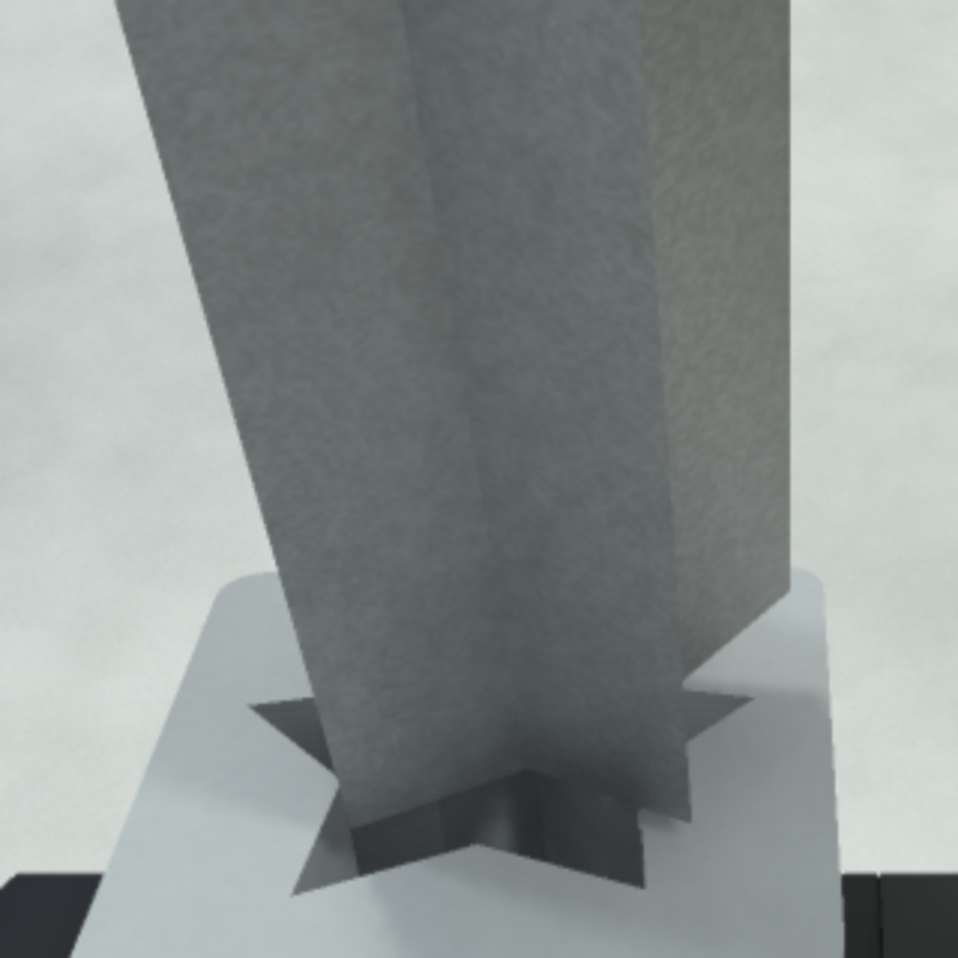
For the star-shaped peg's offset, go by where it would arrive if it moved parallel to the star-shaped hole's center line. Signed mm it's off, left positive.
-2.5 mm
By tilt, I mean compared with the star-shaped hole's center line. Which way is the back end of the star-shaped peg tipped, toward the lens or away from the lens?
Toward the lens
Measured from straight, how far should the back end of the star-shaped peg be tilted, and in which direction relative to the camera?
14°, away from the camera
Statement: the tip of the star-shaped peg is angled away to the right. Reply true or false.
true
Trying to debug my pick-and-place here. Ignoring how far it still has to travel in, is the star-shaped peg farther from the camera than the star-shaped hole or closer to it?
Farther
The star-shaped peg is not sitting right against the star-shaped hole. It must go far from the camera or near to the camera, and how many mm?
Near to the camera, by 2.5 mm.
